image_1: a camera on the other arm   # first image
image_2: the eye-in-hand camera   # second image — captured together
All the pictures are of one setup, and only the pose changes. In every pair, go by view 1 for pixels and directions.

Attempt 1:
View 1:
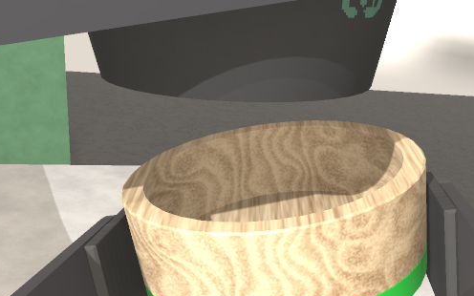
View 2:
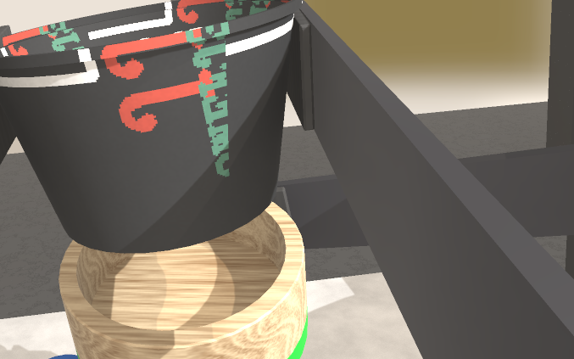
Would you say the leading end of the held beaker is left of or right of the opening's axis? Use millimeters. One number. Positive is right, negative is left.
-4.1

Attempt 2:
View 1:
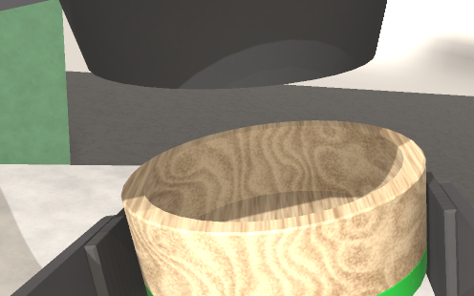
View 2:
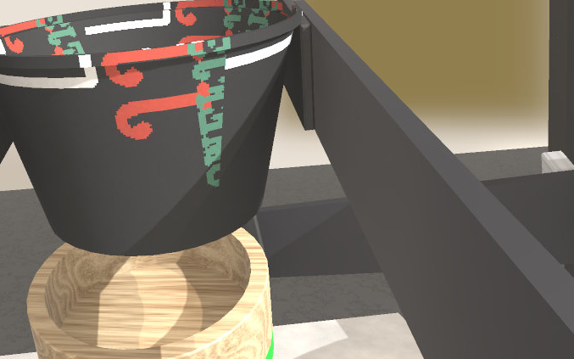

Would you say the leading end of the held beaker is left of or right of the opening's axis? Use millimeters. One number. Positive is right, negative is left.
-4.3

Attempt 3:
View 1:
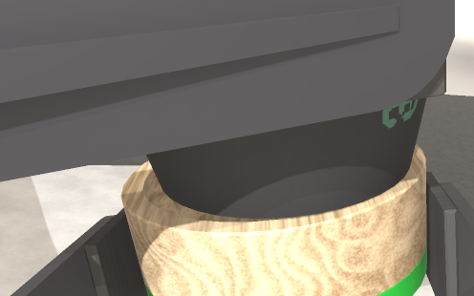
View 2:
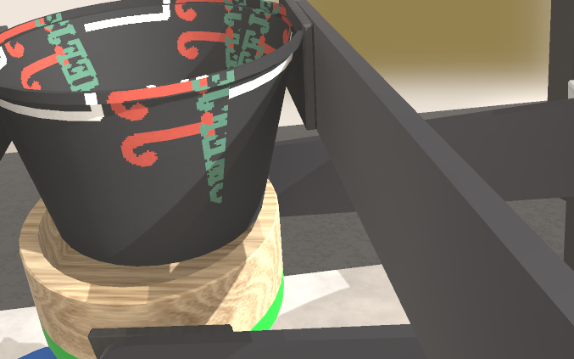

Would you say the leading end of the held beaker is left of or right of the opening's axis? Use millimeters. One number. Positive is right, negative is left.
2.5

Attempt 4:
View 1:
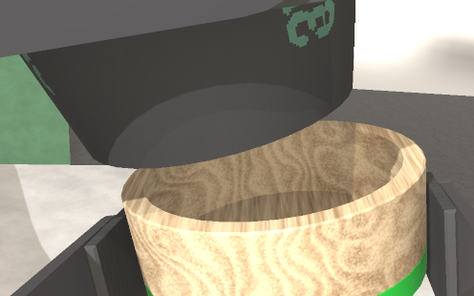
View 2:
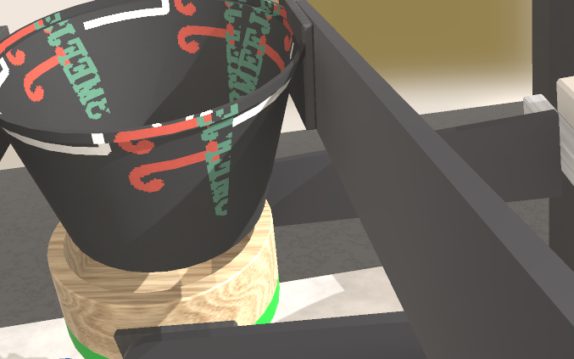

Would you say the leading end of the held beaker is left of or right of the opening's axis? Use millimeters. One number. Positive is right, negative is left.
-8.5

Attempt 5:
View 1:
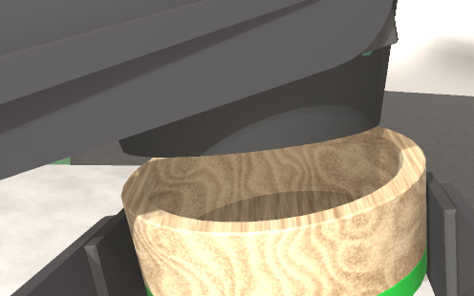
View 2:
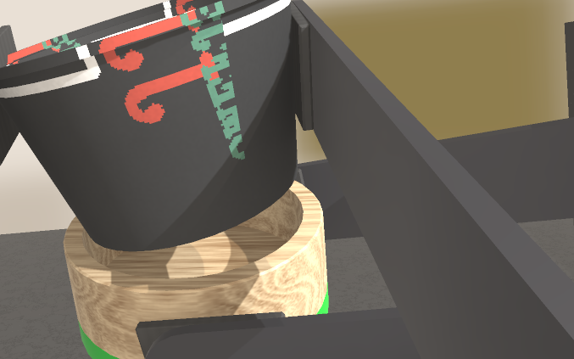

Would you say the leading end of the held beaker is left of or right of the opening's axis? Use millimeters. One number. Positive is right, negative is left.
-3.2

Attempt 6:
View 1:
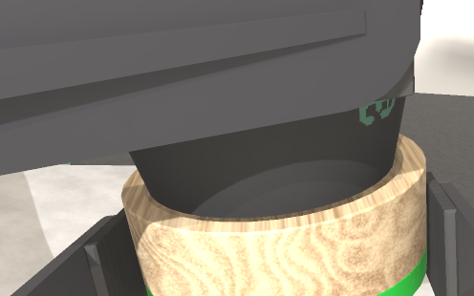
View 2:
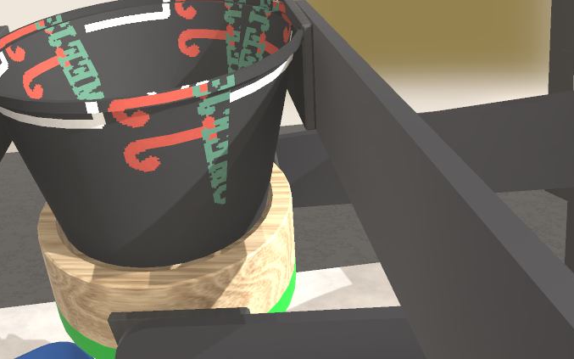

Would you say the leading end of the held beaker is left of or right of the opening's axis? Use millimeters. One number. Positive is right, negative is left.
-0.5
